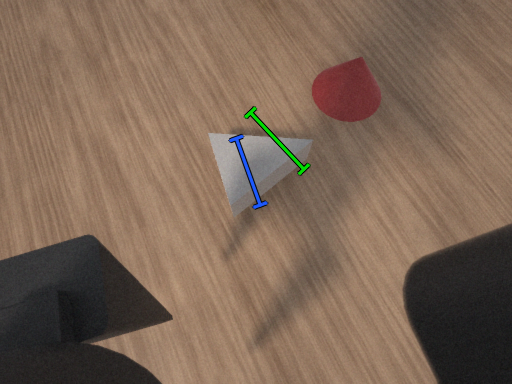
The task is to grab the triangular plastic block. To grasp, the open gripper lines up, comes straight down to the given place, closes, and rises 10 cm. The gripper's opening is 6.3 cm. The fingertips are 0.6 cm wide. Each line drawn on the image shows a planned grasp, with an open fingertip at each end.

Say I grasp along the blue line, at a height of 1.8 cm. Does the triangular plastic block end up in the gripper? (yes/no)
yes
